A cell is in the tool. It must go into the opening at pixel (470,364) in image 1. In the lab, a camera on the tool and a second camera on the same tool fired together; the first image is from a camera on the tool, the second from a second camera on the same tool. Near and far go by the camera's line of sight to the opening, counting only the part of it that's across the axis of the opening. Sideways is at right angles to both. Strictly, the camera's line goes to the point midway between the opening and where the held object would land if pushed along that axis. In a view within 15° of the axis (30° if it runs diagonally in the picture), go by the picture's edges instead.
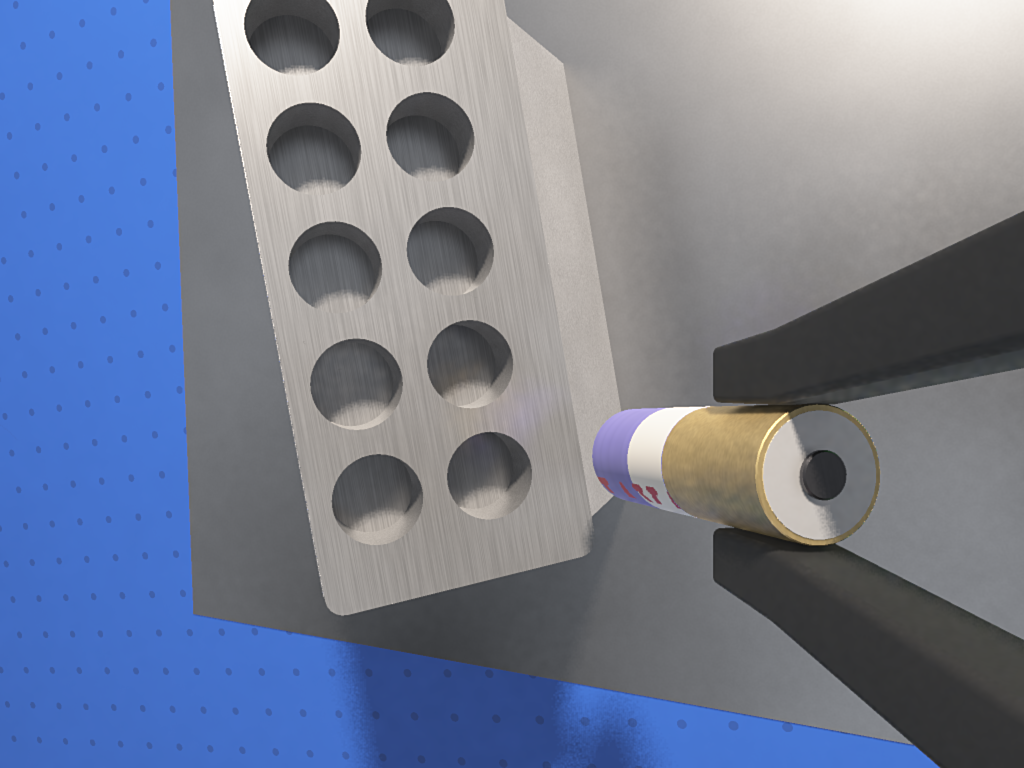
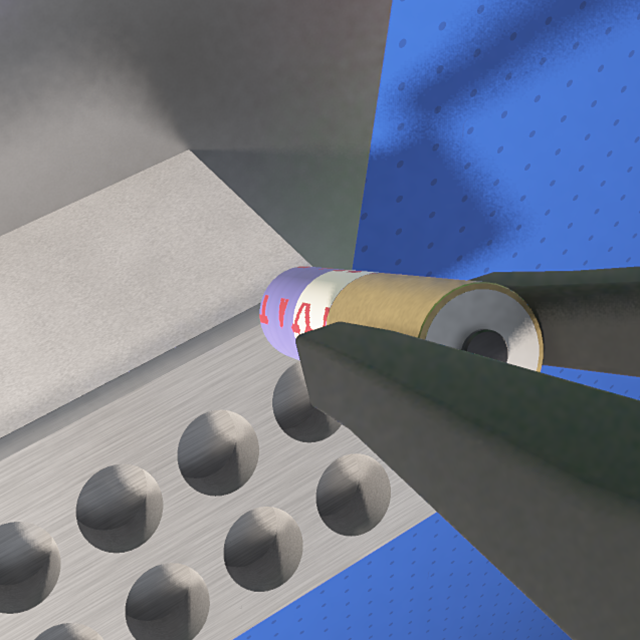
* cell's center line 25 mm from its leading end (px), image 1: (683, 460)
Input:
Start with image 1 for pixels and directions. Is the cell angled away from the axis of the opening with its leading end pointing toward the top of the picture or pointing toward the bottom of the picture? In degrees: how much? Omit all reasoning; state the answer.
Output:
2° down
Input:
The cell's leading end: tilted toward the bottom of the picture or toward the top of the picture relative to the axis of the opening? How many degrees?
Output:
2° down
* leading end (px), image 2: (303, 312)
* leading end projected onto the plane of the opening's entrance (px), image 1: (594, 446)
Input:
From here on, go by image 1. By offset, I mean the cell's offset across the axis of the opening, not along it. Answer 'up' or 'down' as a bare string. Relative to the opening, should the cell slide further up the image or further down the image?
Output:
up
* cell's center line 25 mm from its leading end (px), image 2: (350, 323)
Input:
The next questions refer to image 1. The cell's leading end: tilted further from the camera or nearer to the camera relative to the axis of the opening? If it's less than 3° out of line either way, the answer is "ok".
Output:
ok
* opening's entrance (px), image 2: (218, 453)
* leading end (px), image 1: (635, 455)
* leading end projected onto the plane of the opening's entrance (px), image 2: (262, 306)
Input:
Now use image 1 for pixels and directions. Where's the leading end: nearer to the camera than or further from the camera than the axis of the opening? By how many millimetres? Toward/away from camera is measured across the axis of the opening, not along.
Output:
34 mm further
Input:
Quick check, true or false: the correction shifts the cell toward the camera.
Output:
True
